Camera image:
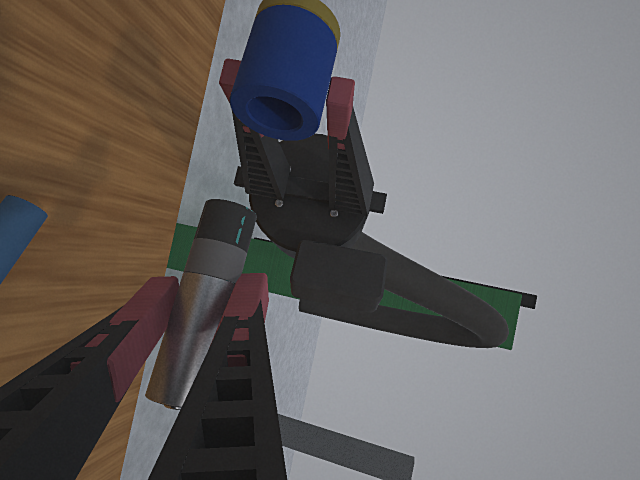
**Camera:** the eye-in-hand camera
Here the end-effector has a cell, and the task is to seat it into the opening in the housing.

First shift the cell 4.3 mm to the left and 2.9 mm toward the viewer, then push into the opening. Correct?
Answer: Not yet. That move goes the wrong way. Move the cell 4.3 mm to the right and 2.9 mm toward the viewer. Then guide it straight in.
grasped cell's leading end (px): [231, 209]
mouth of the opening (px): [274, 115]
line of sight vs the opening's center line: 58°
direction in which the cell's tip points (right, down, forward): [0.20, -0.94, 0.28]
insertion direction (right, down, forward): [0.20, -0.94, 0.28]
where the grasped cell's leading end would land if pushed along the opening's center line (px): [258, 116]
